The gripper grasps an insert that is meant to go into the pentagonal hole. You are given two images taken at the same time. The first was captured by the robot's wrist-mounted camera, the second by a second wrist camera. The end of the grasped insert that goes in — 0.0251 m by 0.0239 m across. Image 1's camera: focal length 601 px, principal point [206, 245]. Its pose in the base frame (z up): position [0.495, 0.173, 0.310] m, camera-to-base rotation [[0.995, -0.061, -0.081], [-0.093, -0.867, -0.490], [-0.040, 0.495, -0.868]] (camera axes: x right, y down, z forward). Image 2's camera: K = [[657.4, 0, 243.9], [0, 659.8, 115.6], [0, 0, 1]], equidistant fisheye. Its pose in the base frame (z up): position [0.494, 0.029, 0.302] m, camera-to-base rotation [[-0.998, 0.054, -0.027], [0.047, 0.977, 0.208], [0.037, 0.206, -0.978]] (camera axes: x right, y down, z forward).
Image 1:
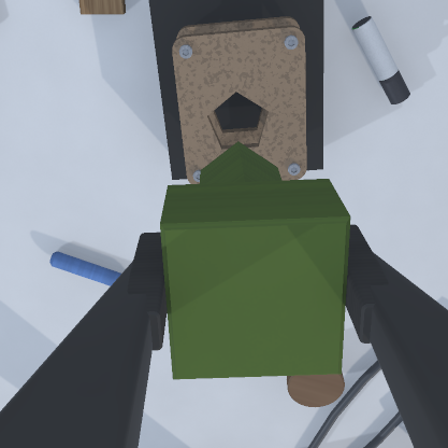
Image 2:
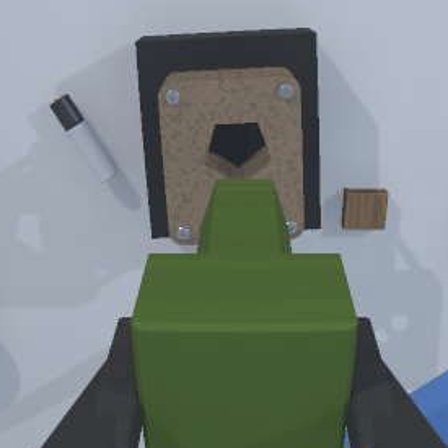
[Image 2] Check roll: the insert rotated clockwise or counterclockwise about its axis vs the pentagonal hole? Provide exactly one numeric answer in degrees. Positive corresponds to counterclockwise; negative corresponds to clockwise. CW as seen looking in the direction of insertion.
-3
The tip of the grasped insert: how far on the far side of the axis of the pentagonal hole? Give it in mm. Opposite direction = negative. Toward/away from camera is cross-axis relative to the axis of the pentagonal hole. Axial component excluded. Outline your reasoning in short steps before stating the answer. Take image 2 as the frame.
Image 2: tip at [244, 212], pentagonal hole at [237, 152]
Image 1: tip at [239, 179], pentagonal hole at [238, 123]
Let g be the gap along the axis, d the offset away from image 2's camera, and s the offset to the right in image 2
s ≈ 0.0 mm
In image 2 it looks 17.1 mm out along the axis: 0.26 g + 0.97 d = 17.1
In image 1 it looks 18.1 mm out along the axis: 0.31 g - 0.95 d + 0.1 s = 18.1
Solving: g = 61.7 mm, d = 1.1 mm
=> +1.1
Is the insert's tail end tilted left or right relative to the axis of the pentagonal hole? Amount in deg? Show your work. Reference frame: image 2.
Tip at [244, 212]
50 mm back along its center line: [244, 310]
If it were straight, that would be at [253, 293]
The difference has a component of 10.8 px left
At about 4.67 px/mm, that's 10.8 / 4.67 = 2.3 mm
Its tail end leans asin(2.3 / 50) = 3° that way, so its tip points right
=> left, 3°
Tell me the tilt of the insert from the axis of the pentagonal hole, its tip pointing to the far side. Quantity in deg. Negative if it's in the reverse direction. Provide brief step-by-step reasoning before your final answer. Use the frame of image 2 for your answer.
If it were straight, the insert would be seen about 20° from end-on
It's seen about 25° from end-on
Its tail end leans 25 - 20 = 5° to the far side, so its tip points to the near side
=> -5
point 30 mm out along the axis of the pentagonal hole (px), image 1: [238, 149]
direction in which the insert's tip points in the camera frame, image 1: [0.01, -0.41, 0.91]
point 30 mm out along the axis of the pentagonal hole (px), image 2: [240, 175]
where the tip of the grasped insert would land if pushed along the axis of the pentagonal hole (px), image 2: [238, 155]
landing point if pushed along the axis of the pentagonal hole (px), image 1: [237, 120]
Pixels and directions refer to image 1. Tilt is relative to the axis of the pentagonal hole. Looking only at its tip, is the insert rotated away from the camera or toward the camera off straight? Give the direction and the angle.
Away from the camera, 5°
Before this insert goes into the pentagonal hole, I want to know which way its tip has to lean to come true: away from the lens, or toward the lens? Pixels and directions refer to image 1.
Toward the lens
